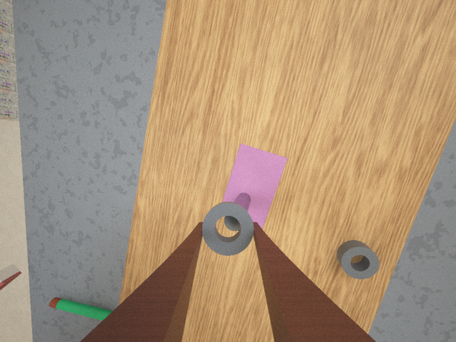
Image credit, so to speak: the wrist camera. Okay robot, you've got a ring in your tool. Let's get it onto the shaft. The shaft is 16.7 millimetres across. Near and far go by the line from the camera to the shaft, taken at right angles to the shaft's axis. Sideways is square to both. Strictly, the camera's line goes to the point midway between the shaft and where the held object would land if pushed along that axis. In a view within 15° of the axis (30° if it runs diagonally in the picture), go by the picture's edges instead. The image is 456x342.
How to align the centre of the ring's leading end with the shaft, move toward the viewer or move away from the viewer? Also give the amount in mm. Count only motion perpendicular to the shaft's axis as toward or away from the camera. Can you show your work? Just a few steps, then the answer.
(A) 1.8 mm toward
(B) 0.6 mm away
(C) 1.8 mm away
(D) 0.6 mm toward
Leading end at (228, 225), shaft at (234, 221)
Gap along the axis ≈ 15.4 mm
Pushed straight on, it lands at (231, 217)
Its miss has a component of 2.1 px toward the viewer
Scale that way ≈ 1.16 px/mm
Offset = 2.1 / 1.16 = 1.8 mm
Answer: C

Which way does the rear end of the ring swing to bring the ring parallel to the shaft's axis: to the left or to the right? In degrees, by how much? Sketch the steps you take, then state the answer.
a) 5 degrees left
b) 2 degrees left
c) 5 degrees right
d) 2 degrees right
Leading end at (228, 225)
10 mm back along its center line: (228, 227)
If it were straight, that would be at (225, 230)
The difference has a component of 1.3 px to the right
At about 1.47 px/mm, that's 1.3 / 1.47 = 0.9 mm
Its rear end leans asin(0.9 / 10) = 5° that way, so its leading end points to the left
Answer: a

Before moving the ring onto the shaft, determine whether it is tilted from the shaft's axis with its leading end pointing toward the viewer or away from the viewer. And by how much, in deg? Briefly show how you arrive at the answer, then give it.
If it were straight, the ring would be seen about 25° from end-on
It's seen about 10° from end-on
Its rear end leans 25 - 10 = 15° toward the viewer, so its leading end points away from the viewer
Answer: 15 degrees away

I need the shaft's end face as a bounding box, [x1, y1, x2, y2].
[224, 211, 244, 231]

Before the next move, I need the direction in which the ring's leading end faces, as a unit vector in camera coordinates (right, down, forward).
[0.00, 0.08, 1.00]

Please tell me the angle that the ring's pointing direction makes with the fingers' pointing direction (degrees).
16

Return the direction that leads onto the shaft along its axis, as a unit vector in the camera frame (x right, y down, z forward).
[0.19, -0.12, 0.97]
